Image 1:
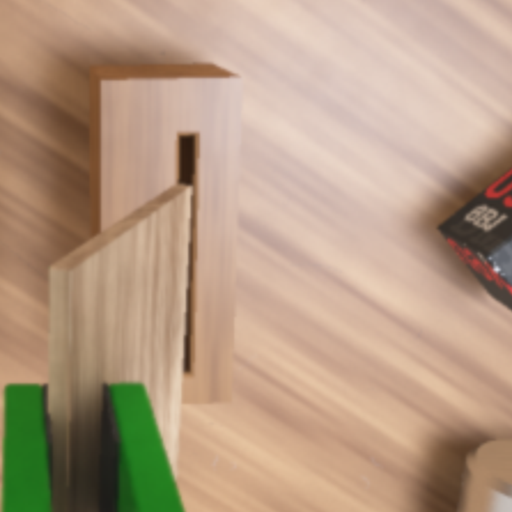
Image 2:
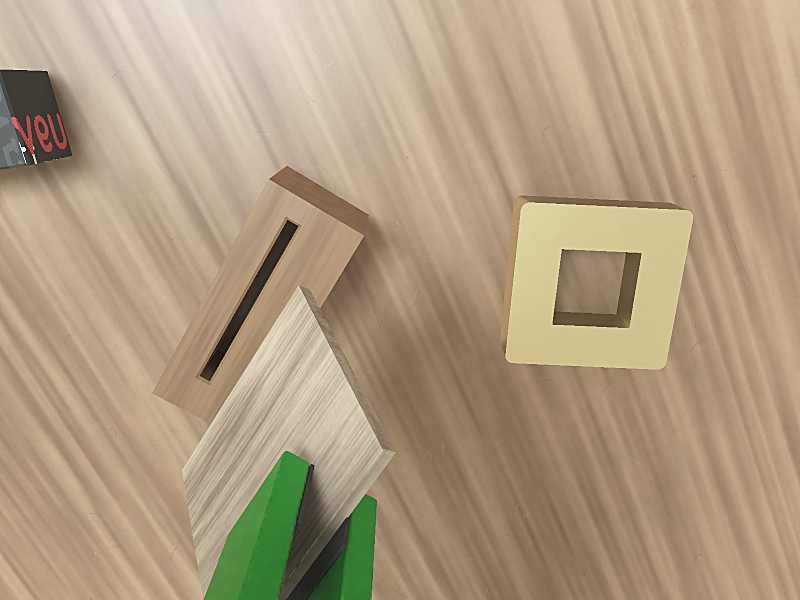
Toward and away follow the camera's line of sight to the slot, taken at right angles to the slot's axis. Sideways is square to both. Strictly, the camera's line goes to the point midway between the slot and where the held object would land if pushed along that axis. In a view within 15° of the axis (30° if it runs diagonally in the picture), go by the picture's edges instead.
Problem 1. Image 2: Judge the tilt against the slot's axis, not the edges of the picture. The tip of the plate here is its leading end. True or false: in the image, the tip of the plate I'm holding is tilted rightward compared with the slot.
False

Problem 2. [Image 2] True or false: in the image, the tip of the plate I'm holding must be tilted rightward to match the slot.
True

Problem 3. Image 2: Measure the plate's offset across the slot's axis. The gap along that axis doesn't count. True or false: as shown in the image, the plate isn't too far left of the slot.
True

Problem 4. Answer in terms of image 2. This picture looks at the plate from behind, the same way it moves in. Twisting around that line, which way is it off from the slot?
Clockwise.

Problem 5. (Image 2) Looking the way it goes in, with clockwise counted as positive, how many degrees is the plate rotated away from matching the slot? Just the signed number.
+2

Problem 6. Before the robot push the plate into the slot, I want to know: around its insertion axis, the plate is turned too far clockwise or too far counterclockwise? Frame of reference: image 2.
Too far clockwise
